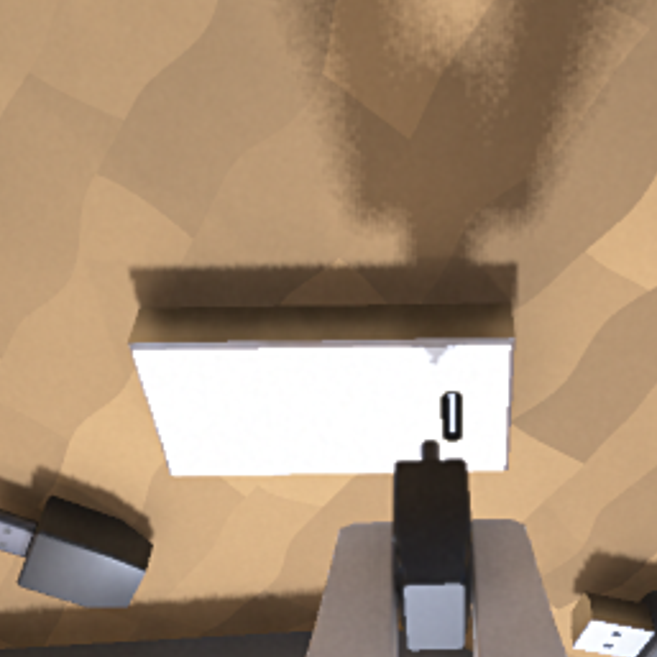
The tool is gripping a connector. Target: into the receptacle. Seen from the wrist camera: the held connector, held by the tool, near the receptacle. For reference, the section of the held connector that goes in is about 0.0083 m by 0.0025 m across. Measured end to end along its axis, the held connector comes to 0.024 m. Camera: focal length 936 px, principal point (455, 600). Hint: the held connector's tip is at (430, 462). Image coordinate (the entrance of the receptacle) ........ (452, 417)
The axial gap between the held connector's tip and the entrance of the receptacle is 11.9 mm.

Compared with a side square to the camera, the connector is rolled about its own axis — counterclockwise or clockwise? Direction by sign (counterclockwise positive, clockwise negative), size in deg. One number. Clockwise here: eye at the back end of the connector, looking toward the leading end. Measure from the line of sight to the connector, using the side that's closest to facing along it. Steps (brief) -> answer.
Across its leading end, its midline runs from (420, 463) to (440, 462)
Square to the camera, that would run from (420, 463) to (440, 462)
So it's rolled about 0°
So: 0
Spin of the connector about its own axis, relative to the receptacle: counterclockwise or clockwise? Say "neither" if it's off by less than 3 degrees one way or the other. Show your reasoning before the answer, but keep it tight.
Across its leading end, its midline runs from (420, 463) to (440, 462)
Matched to the receptacle, that would run from (420, 463) to (440, 462)
So it's rolled about 0°
So: neither
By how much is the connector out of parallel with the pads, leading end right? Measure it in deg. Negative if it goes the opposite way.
0
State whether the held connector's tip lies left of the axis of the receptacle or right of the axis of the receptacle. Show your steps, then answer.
Leading end at (430, 462), receptacle at (452, 417)
Gap along the axis ≈ 11.9 mm
Pushed straight in, it lands at (430, 400)
Its miss has a component of 21.4 px left
Scale that way ≈ 7.57 px/mm
Offset = 21.4 / 7.57 = 2.8 mm
So: Left
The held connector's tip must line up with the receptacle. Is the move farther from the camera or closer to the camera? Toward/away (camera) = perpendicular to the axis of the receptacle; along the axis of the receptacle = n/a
Farther
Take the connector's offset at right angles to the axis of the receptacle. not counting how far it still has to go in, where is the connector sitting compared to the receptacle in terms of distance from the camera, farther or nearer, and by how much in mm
nearer, 2.7 mm
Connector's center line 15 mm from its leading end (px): (433, 553)
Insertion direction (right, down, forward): [-0.01, -0.78, 0.63]
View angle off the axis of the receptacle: 40 degrees
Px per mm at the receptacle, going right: 7.5
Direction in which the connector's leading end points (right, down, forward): [-0.04, -0.78, 0.63]
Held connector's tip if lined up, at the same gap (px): (453, 478)
